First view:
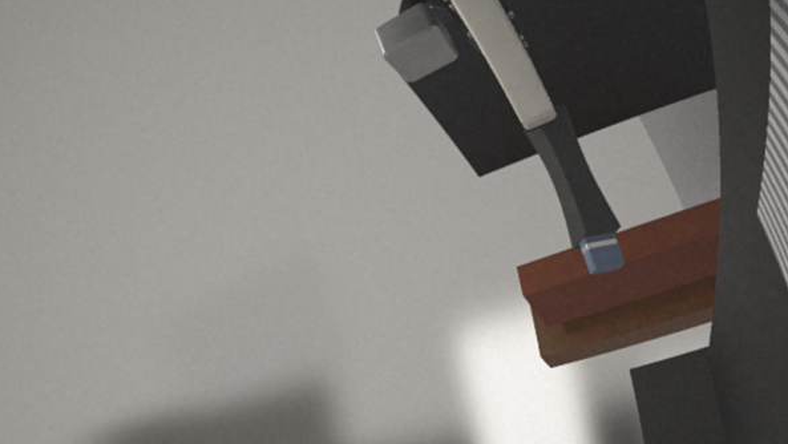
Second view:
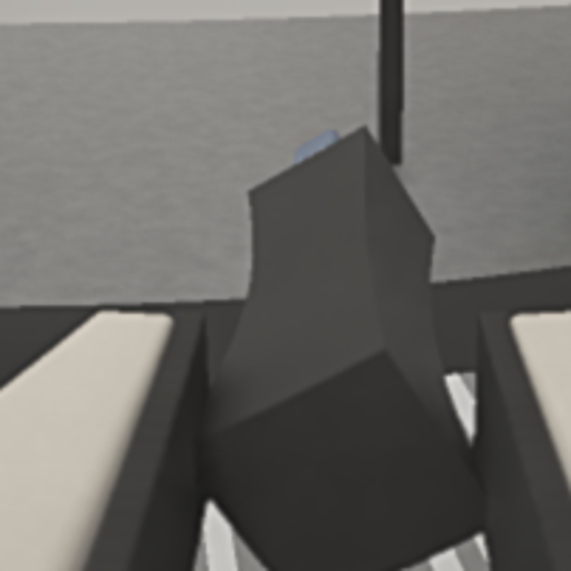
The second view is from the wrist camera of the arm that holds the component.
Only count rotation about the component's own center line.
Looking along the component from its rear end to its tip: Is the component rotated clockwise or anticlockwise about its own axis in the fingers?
anticlockwise
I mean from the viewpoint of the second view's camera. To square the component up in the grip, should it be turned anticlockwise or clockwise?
clockwise
